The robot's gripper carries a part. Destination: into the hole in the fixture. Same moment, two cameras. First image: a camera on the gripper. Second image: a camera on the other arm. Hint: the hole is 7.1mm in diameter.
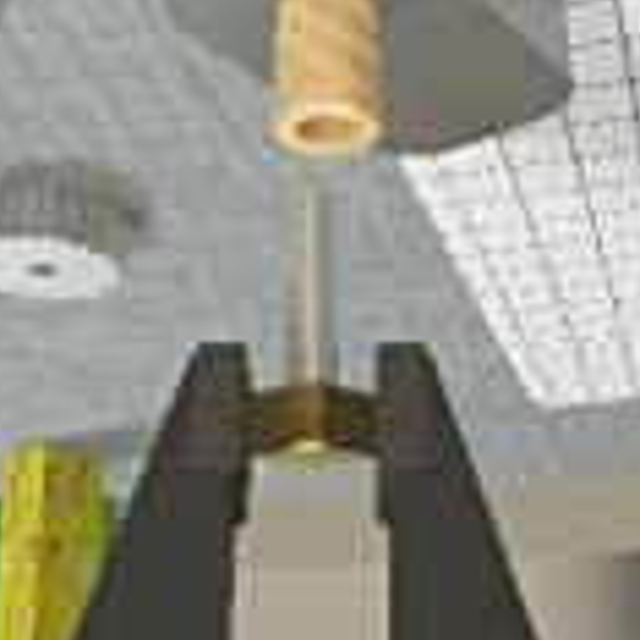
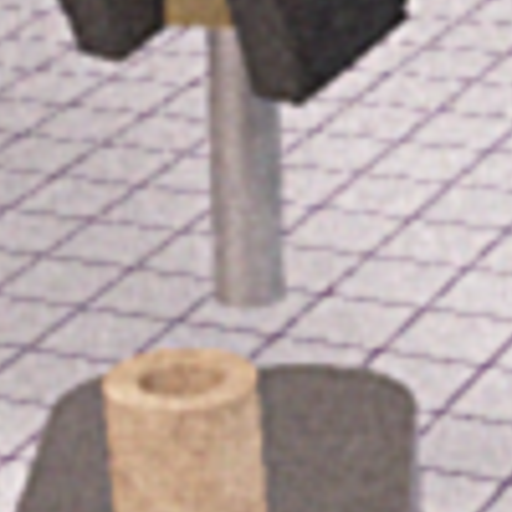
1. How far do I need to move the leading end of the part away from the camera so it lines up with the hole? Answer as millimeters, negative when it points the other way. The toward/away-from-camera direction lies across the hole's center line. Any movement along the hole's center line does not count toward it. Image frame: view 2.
-3.2
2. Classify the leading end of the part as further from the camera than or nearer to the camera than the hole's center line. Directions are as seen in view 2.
Further
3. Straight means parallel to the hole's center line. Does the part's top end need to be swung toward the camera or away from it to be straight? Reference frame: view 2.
The top end needs to be swung toward the camera.
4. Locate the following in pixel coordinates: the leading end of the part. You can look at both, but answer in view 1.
(310, 196)
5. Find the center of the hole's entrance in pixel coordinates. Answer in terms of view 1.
(327, 130)
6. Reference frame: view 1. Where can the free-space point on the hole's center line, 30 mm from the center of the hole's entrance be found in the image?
(324, 373)
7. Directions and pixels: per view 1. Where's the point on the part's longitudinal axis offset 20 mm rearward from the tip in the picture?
(311, 357)
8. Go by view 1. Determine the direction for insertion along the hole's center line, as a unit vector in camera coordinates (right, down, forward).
[0.00, -0.89, 0.46]
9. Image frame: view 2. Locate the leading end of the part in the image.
(249, 297)
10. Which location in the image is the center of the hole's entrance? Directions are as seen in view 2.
(179, 377)
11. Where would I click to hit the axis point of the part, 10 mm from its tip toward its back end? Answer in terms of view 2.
(246, 181)
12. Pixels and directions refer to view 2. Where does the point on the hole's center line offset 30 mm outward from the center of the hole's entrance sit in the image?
(152, 32)
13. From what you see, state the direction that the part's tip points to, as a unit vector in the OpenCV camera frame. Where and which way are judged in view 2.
[0.04, 0.98, 0.19]
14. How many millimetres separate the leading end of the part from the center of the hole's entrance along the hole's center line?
5.4 mm
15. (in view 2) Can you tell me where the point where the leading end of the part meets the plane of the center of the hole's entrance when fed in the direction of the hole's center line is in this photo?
(253, 356)
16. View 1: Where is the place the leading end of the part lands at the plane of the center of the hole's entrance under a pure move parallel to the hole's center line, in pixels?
(310, 157)
